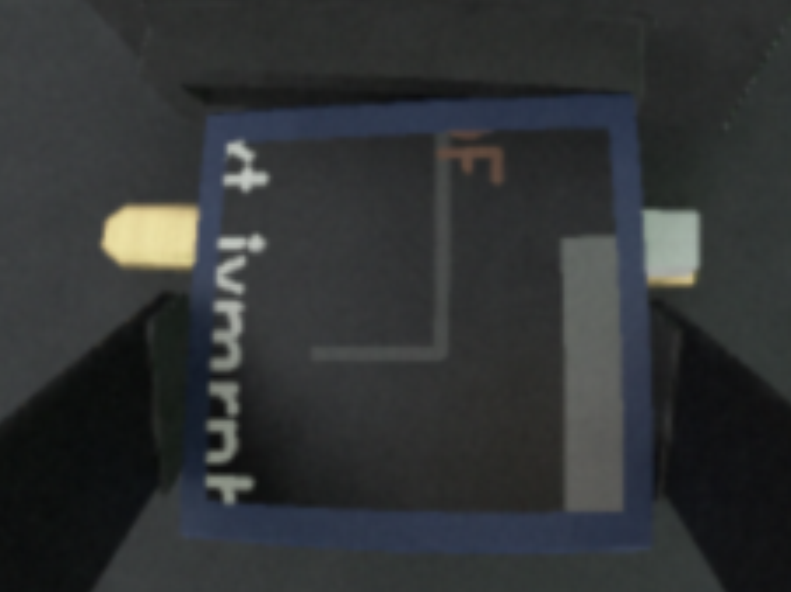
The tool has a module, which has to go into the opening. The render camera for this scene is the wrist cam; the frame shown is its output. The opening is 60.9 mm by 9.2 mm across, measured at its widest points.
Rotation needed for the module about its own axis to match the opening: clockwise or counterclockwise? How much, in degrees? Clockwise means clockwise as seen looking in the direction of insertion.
1° clockwise
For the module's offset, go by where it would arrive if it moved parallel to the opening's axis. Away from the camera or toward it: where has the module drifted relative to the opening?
Toward it
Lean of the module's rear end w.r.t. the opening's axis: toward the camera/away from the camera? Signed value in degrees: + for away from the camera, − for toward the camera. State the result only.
-2
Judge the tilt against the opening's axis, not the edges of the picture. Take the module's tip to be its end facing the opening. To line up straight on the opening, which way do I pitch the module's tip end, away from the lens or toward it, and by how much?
Toward the lens, 2°
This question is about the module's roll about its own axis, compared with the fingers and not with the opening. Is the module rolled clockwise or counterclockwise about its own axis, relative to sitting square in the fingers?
counterclockwise
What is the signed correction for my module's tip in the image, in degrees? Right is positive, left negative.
6°
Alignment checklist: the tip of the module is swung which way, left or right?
left
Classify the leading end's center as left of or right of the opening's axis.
right
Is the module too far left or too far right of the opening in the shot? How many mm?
Right, 4.6 mm
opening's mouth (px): (385, 106)
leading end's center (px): (416, 110)
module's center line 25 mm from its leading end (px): (414, 288)
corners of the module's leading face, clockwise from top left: (212, 113), (628, 93), (624, 111), (227, 129)
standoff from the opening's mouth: 3.1 mm
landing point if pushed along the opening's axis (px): (419, 89)
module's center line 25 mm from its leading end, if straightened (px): (395, 288)
